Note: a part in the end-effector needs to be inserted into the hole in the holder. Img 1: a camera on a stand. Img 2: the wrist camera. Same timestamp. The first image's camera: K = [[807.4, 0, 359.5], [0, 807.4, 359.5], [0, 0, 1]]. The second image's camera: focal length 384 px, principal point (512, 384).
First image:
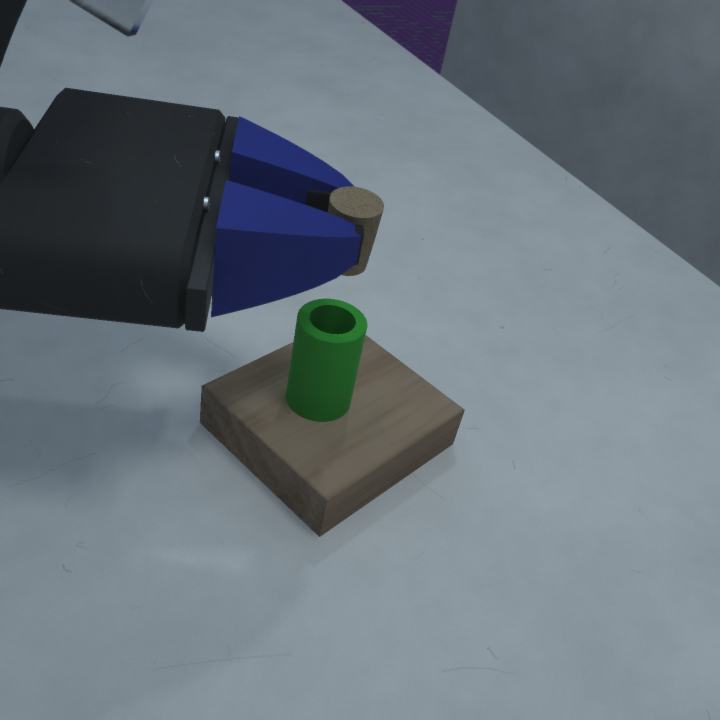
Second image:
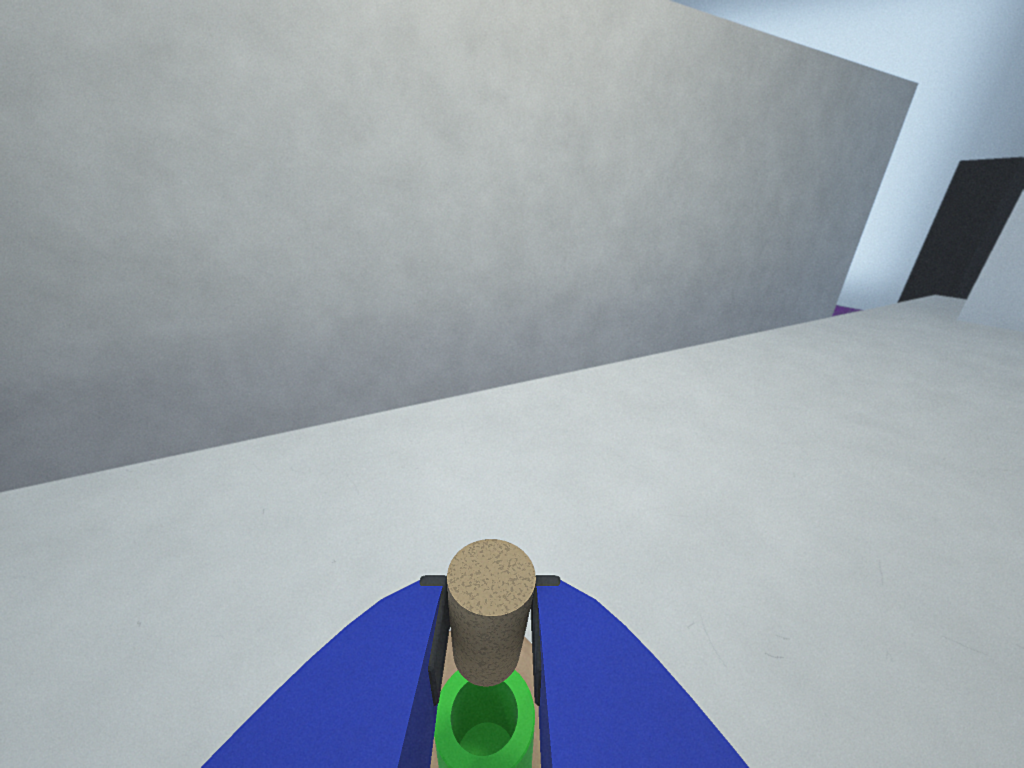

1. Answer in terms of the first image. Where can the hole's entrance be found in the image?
(332, 319)

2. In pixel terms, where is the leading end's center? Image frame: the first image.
(344, 262)

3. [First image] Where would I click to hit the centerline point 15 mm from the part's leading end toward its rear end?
(351, 228)

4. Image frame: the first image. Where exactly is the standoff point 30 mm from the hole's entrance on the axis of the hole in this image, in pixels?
(344, 255)

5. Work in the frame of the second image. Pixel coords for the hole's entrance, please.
(484, 712)

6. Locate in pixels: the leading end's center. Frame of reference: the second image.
(486, 648)

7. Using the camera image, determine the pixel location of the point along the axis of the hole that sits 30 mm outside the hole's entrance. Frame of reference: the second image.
(482, 645)

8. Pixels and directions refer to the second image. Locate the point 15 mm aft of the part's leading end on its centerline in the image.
(489, 608)

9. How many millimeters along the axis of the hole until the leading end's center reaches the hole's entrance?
27.8 mm

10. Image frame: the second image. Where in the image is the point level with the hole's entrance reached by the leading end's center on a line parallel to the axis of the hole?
(488, 710)

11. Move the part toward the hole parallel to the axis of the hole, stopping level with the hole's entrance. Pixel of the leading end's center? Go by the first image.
(333, 321)

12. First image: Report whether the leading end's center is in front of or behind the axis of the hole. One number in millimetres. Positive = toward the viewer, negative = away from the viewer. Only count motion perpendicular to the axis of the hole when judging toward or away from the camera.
1.0

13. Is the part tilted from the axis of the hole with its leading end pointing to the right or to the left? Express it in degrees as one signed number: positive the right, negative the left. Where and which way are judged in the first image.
-1

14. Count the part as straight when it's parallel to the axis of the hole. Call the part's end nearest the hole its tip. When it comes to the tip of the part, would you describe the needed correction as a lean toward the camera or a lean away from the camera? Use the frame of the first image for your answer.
Toward

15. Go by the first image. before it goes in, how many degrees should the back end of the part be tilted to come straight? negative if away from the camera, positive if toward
-3°

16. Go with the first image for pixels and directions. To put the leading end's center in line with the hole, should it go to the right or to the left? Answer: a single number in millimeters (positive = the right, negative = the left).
-0.6
